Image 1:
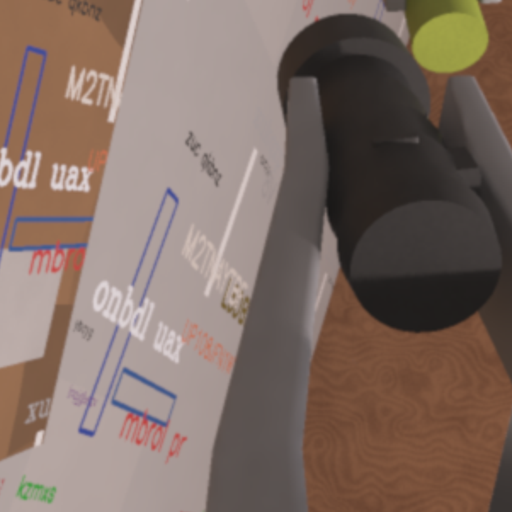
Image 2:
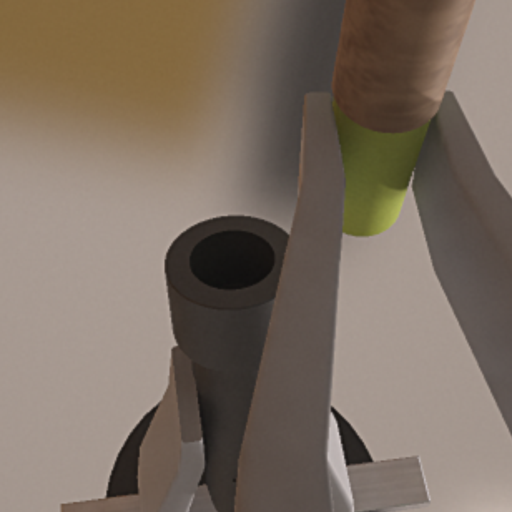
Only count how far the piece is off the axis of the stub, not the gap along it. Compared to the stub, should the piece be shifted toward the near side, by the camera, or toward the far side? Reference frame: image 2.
Toward the far side, 9 mm.
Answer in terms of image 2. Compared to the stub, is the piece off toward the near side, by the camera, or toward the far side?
Toward the near side, 9 mm.
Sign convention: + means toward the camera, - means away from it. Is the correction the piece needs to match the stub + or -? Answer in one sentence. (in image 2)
The correction is -.
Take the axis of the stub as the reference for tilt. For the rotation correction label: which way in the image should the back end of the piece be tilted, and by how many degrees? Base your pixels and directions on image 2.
Left, 7°
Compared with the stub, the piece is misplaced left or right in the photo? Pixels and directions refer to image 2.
Left
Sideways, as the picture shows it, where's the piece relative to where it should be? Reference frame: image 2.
Too far left
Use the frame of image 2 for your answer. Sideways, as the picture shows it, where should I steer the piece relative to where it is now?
Further right
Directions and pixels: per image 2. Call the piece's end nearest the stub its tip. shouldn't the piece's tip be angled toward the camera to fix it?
yes
